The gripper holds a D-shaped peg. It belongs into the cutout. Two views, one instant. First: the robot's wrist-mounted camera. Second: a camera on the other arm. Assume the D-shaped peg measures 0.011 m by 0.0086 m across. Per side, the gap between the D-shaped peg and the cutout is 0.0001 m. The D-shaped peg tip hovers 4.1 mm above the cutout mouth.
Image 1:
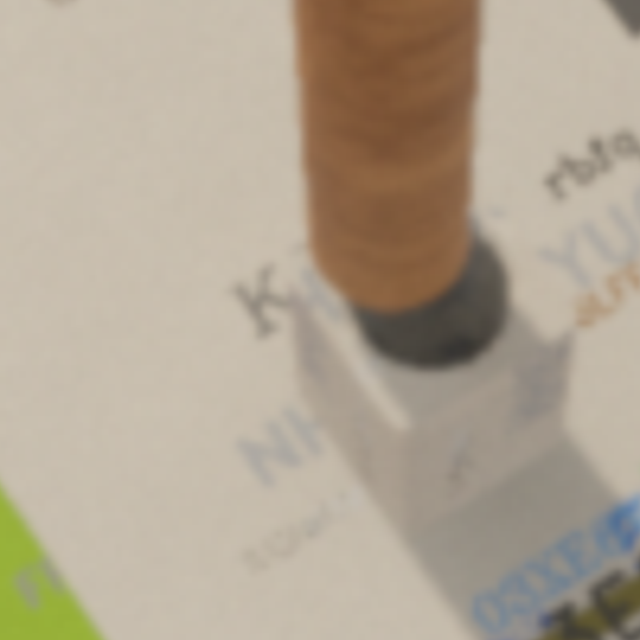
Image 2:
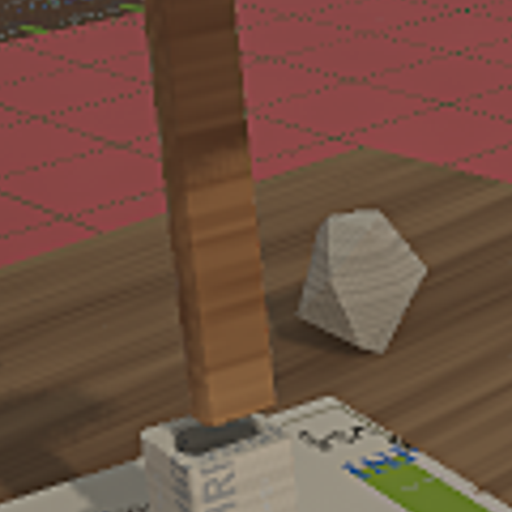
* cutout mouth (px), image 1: (431, 291)
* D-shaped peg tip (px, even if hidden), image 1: (388, 238)
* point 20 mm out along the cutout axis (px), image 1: (432, 163)
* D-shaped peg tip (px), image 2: (233, 411)
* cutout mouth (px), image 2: (216, 434)
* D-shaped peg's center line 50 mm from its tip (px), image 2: (193, 39)
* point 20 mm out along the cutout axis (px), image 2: (201, 294)
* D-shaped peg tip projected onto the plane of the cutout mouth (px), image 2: (236, 440)
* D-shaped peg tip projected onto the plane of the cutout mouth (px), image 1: (388, 263)

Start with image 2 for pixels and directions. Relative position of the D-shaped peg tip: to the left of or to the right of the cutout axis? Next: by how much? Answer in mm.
right, 2.6 mm

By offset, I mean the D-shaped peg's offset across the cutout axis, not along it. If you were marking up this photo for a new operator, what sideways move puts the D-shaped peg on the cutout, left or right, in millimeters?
Left, 2.6 mm

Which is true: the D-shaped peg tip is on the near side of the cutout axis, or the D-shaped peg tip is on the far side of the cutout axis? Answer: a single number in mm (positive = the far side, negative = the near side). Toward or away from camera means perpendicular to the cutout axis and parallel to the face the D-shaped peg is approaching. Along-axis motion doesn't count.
-2.5

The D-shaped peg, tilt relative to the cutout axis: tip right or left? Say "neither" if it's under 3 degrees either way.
neither

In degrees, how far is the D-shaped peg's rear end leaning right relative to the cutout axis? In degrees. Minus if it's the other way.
-1

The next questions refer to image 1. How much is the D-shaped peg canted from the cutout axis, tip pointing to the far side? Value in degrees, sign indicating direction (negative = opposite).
0

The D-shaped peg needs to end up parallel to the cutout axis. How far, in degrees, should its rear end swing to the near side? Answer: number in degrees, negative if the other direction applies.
0
